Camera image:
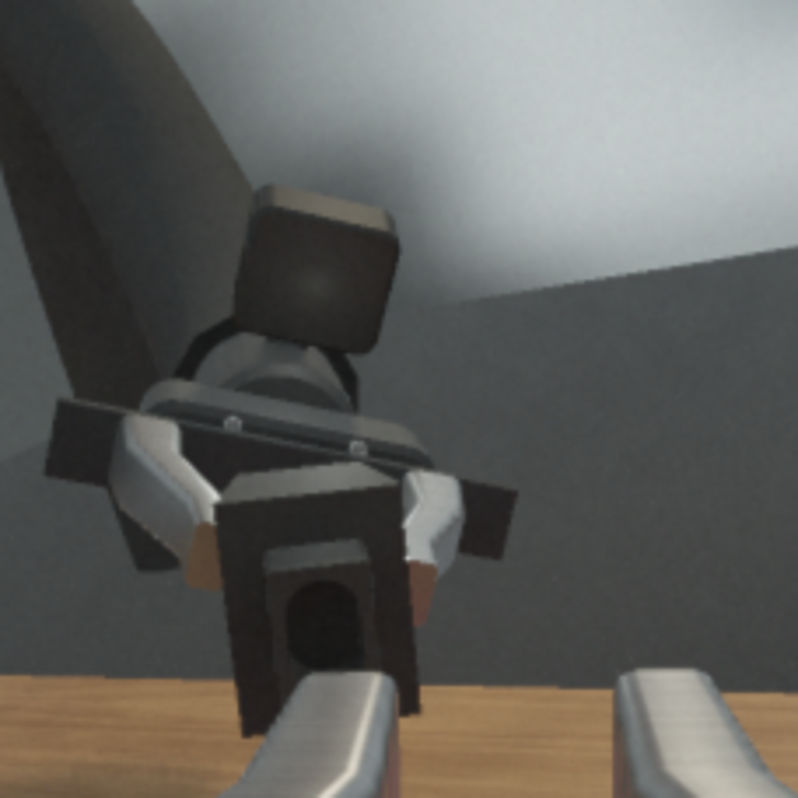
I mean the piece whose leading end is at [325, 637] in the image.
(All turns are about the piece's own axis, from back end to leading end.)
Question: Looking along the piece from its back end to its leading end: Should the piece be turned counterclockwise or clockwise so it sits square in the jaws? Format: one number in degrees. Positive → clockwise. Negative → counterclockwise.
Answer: -18
